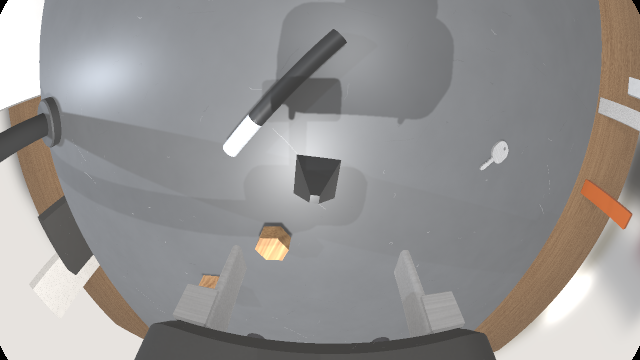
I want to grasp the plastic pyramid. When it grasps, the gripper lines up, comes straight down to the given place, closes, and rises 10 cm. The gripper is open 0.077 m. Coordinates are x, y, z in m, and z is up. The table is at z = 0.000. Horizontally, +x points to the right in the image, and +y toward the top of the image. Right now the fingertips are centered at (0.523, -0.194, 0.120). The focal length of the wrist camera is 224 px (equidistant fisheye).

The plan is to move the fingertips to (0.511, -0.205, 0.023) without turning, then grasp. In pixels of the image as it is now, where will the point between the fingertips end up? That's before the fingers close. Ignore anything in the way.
(310, 188)

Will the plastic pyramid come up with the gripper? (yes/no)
yes

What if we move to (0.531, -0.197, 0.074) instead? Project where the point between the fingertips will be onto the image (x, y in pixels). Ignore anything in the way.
(334, 214)

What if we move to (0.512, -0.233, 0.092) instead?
(306, 270)

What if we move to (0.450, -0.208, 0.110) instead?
(204, 256)

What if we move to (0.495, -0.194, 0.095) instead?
(274, 228)
